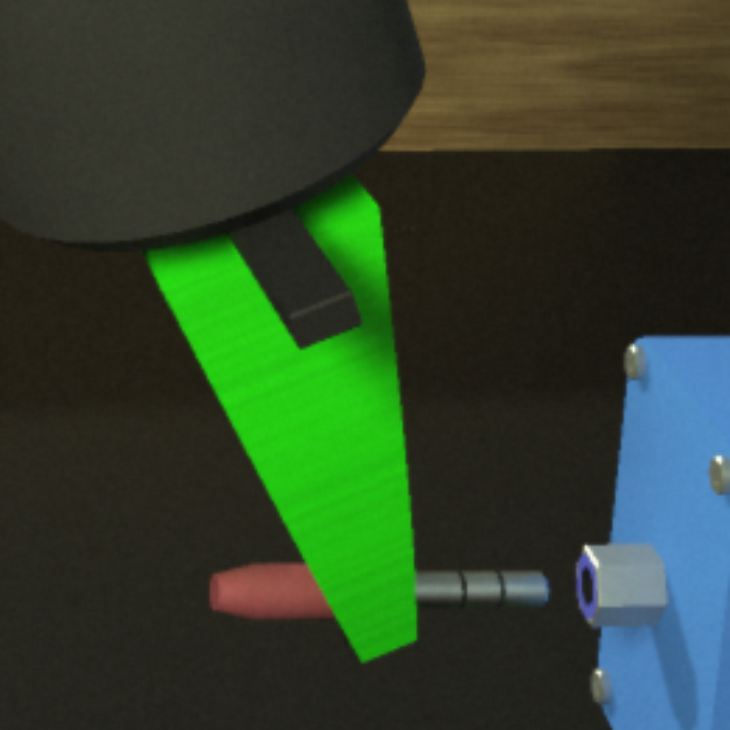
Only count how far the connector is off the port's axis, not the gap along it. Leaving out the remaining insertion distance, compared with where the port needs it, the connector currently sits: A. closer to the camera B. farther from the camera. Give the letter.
B
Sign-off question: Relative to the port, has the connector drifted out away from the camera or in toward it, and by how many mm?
Out away from the camera, 3 mm
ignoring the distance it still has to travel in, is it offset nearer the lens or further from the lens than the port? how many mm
further from the lens, 3 mm
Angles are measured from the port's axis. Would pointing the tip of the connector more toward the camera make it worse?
No
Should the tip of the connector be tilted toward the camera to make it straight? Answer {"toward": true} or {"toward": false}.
{"toward": true}
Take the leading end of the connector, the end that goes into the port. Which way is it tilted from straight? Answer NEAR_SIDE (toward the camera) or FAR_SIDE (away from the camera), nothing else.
FAR_SIDE
